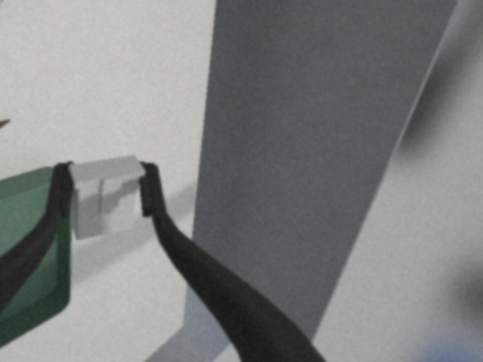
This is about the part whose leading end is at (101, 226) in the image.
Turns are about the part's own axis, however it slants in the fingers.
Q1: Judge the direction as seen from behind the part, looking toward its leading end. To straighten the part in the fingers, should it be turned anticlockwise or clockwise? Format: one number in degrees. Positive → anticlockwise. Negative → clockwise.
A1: -18
